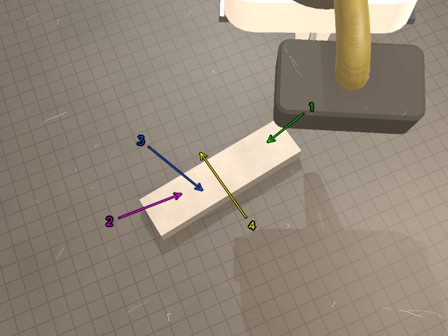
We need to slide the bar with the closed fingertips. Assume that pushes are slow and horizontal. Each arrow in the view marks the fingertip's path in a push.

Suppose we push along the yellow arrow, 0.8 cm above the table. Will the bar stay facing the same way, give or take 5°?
No.
